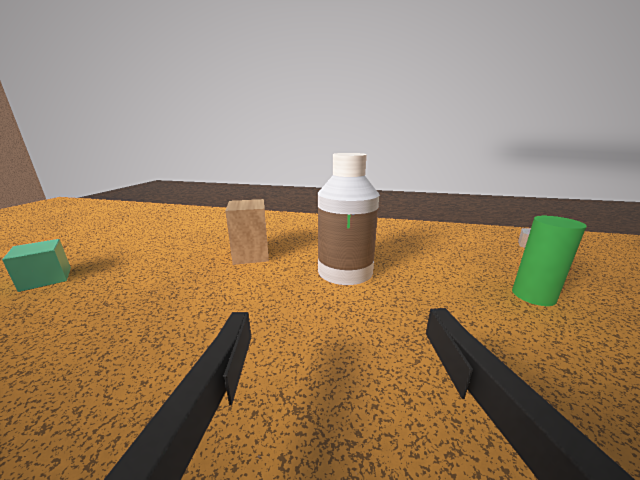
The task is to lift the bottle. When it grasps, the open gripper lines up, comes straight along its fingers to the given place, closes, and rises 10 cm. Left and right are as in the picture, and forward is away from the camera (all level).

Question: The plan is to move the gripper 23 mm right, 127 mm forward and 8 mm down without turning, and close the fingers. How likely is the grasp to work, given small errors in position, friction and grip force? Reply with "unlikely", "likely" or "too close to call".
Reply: too close to call

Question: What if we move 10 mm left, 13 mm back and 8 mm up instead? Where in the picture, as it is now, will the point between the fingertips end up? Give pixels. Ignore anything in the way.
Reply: (318, 327)

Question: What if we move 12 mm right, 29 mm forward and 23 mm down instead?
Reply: (354, 322)

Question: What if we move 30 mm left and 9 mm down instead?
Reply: (274, 337)

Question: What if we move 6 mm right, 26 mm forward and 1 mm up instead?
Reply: (348, 290)

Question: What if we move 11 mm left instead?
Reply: (315, 323)

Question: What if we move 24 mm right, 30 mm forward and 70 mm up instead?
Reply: (391, 158)

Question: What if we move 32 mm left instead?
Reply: (270, 323)

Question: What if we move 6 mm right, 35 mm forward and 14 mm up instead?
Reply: (345, 261)
